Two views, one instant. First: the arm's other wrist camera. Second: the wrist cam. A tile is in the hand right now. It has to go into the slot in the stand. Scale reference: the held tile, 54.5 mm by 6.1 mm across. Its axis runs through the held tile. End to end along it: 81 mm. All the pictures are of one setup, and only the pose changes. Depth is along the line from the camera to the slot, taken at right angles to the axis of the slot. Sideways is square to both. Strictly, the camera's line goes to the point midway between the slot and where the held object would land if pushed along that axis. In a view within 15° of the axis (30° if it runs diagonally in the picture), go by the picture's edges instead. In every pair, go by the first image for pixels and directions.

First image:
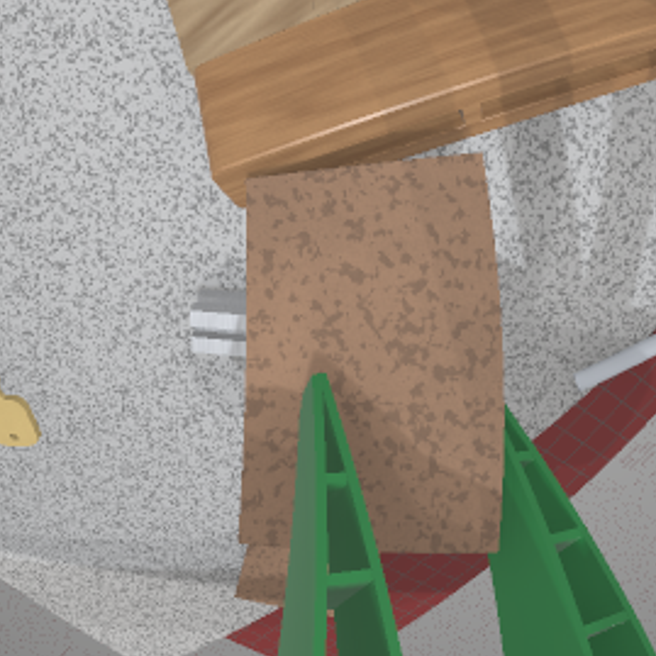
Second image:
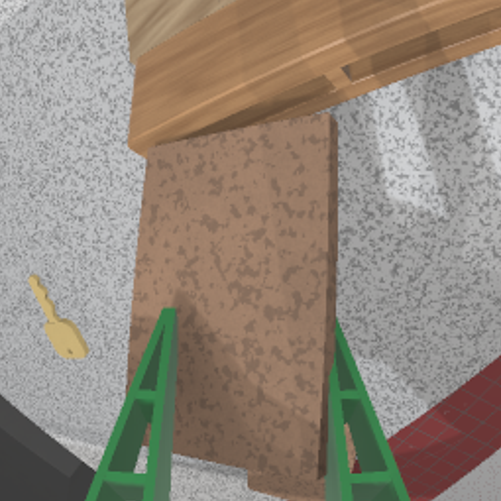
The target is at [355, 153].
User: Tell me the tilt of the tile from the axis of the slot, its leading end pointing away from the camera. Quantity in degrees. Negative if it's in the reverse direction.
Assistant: -7

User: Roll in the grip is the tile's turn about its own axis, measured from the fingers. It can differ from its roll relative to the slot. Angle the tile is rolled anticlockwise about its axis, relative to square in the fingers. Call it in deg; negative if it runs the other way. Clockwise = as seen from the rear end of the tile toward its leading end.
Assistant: 30

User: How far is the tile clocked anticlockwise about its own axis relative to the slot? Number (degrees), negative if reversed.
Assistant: -4

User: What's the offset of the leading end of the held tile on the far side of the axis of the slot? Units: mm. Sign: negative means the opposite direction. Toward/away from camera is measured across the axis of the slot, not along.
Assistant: -4
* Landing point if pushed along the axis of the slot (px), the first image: [355, 143]

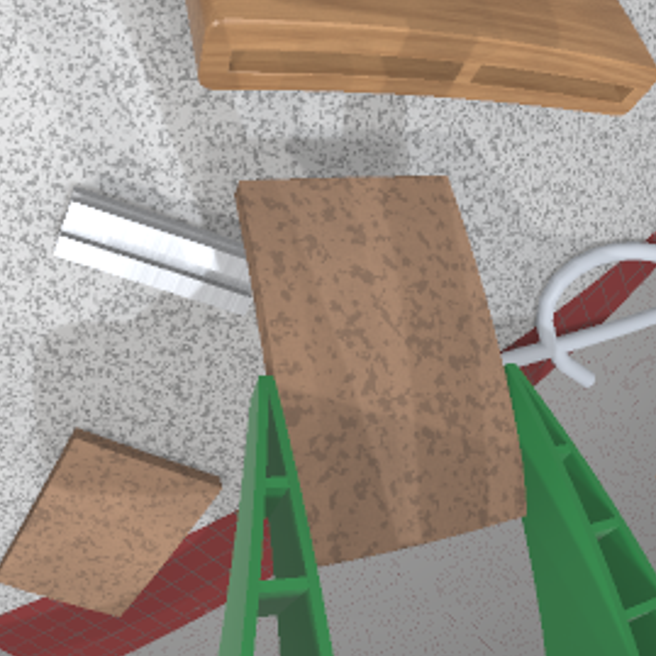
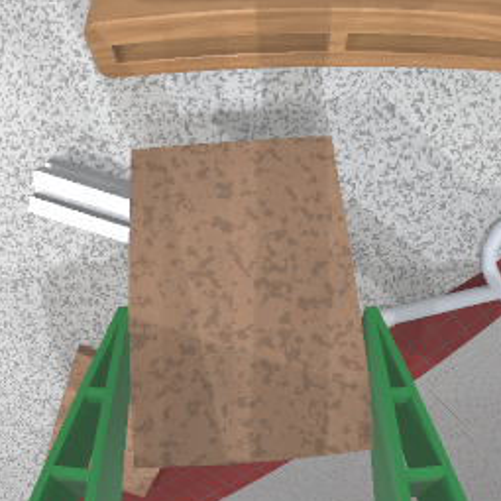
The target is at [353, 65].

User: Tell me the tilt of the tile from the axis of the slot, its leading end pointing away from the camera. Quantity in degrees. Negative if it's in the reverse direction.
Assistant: -1

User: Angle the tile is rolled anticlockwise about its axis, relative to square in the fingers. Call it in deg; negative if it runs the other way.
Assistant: 0

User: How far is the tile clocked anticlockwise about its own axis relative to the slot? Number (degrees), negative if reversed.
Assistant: -2

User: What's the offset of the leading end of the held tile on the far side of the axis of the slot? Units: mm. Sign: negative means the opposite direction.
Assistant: 21
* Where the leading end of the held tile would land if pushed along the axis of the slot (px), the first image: [332, 125]

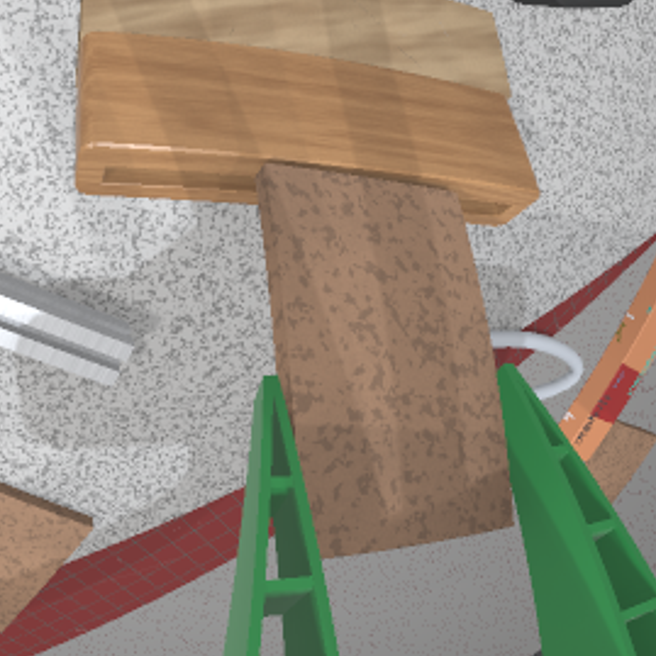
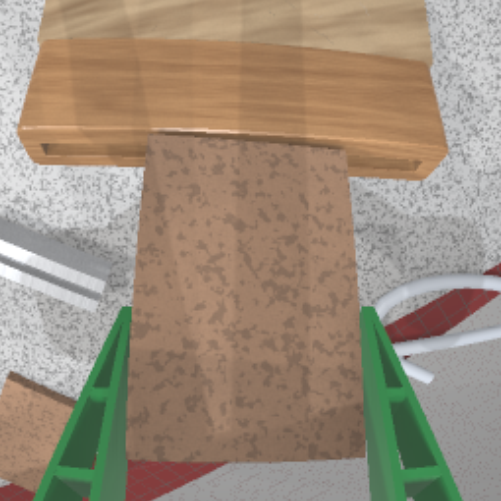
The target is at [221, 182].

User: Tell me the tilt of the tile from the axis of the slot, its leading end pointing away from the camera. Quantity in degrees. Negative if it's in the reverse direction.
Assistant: 0

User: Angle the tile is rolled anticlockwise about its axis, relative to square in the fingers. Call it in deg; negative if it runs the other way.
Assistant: -9

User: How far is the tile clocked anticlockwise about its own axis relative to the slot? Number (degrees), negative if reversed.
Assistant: -3
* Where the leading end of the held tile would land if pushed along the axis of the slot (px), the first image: [361, 174]

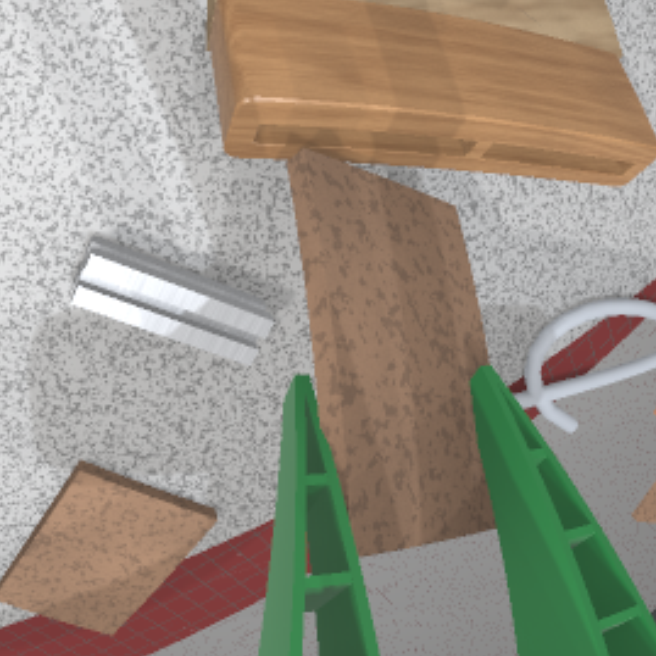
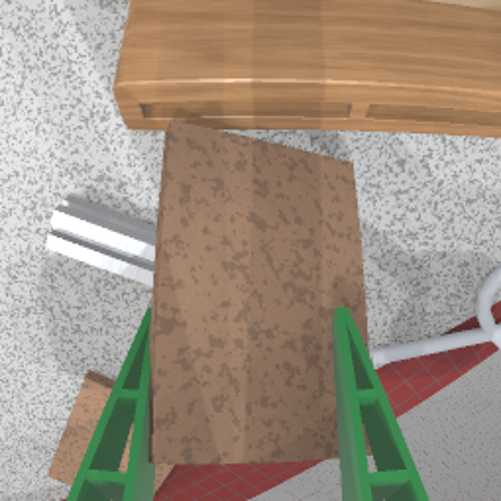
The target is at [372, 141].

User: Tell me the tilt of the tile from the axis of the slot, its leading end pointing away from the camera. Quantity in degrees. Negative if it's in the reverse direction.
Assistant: 0

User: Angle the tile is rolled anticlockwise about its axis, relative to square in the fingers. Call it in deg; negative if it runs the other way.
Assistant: -23

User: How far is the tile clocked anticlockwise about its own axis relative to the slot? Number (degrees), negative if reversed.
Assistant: -23

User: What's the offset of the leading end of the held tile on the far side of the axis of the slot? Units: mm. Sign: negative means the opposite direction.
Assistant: 11
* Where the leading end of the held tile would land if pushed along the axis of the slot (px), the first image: [376, 166]

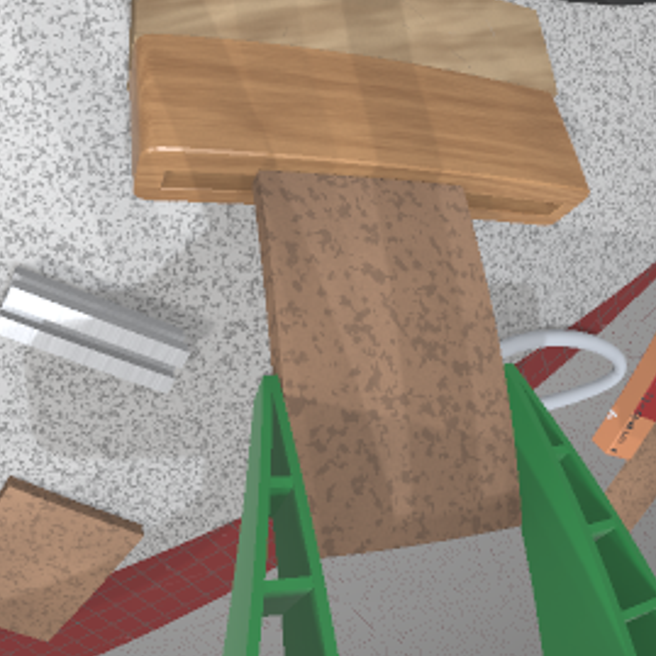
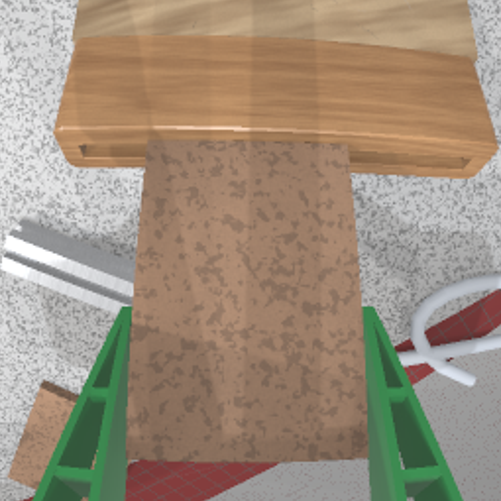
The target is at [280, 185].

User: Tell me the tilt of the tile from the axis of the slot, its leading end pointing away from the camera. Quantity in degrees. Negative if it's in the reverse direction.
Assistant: 0

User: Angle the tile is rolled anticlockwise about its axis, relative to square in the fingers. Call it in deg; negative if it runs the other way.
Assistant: -2

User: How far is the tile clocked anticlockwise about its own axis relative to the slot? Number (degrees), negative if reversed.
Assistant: 1
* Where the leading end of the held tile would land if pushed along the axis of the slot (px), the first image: [363, 183]

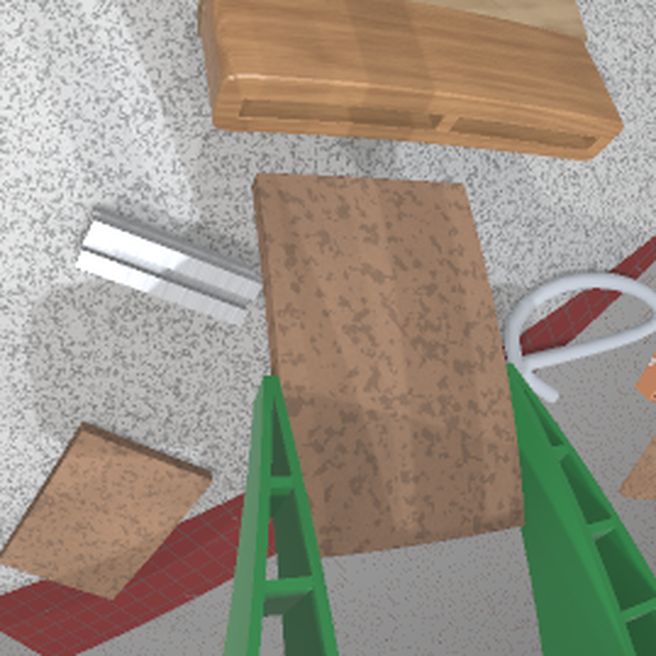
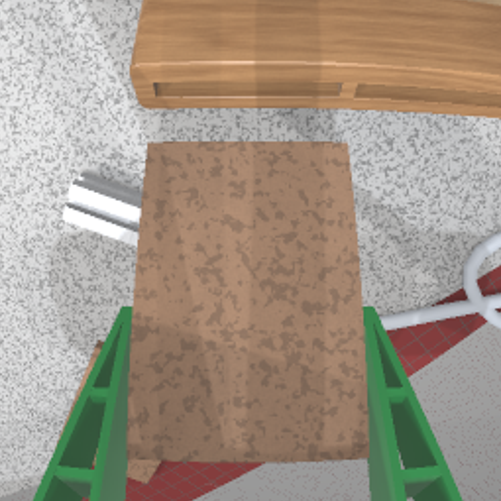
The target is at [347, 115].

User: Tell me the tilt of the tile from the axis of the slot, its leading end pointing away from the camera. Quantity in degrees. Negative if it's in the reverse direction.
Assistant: 0

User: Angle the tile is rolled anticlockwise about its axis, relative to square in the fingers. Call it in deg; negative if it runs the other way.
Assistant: 0

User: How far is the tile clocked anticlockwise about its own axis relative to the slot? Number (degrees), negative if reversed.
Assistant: 0

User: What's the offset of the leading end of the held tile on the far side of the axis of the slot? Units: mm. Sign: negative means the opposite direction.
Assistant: 0
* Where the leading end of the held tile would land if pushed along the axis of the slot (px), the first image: [347, 115]
